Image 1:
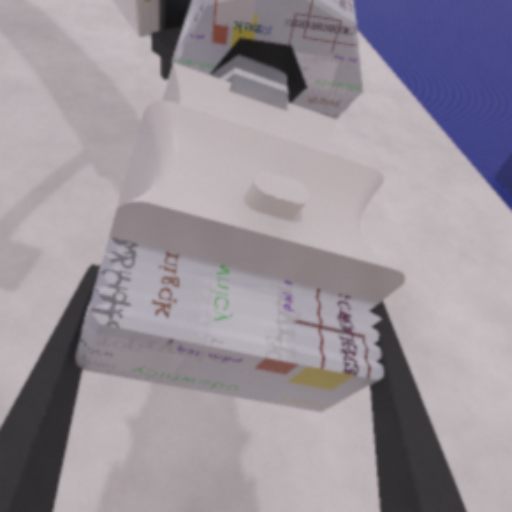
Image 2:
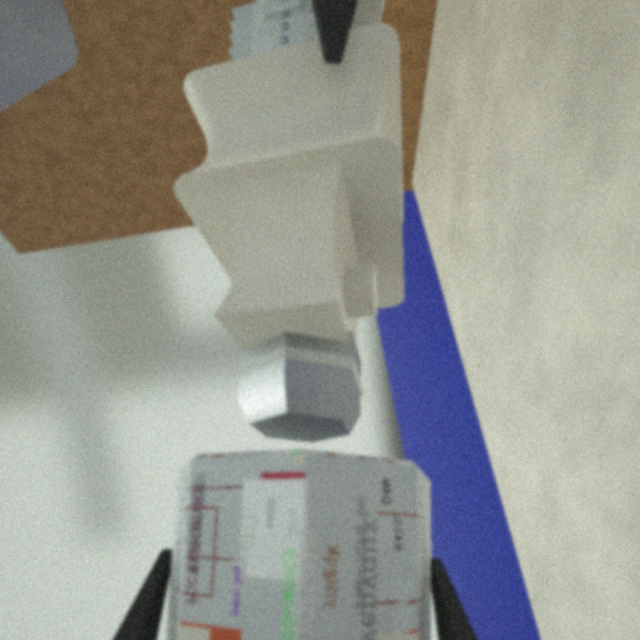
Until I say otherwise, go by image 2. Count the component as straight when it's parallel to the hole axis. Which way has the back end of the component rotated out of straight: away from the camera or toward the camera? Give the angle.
Away from the camera, 2.6°

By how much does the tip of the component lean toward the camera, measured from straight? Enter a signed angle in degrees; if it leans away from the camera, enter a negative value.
2.6°

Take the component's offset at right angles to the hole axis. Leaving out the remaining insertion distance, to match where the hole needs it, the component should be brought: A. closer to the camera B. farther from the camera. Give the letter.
B

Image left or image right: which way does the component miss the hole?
Image left
